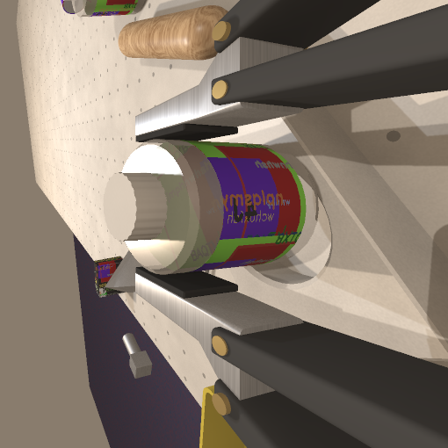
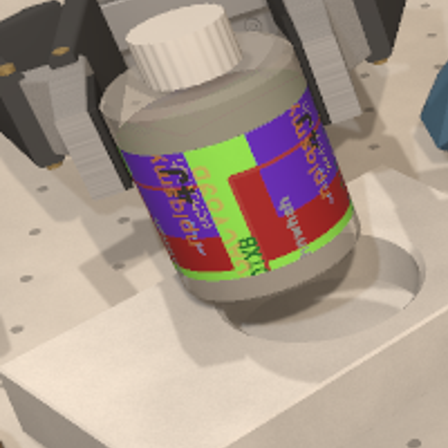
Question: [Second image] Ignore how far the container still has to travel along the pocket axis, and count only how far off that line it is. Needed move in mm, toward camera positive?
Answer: 4.5 mm
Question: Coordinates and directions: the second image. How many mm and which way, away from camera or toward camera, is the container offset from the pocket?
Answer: 4.5 mm away from the camera.
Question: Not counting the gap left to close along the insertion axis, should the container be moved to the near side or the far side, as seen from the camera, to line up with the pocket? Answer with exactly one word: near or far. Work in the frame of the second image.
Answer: near
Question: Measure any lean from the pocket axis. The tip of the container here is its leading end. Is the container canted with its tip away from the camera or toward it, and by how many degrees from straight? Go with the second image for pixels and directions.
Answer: Tip toward the camera, 7.4°
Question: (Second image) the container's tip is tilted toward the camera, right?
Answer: yes
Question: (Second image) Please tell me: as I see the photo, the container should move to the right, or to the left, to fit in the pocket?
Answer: To the right
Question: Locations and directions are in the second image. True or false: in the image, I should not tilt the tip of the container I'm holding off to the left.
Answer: False
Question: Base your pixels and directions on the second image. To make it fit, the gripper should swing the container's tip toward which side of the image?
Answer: Left
